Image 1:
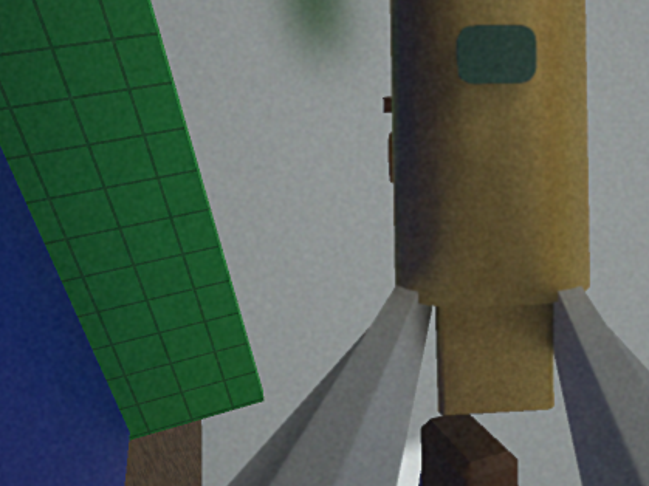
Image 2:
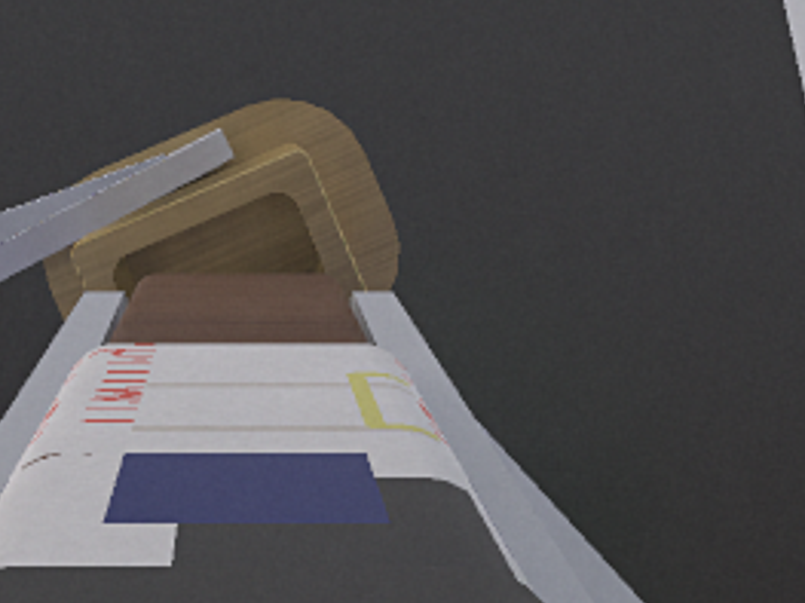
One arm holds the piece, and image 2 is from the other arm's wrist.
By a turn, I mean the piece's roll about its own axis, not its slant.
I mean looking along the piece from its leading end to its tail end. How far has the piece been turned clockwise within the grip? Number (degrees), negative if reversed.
4
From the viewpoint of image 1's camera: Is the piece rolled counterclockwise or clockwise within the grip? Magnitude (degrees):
Counterclockwise, 4 deg
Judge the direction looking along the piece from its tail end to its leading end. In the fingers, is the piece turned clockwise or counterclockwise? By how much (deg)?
Counterclockwise, 4 deg
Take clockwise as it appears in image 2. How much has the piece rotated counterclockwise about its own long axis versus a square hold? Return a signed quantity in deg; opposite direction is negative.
-4
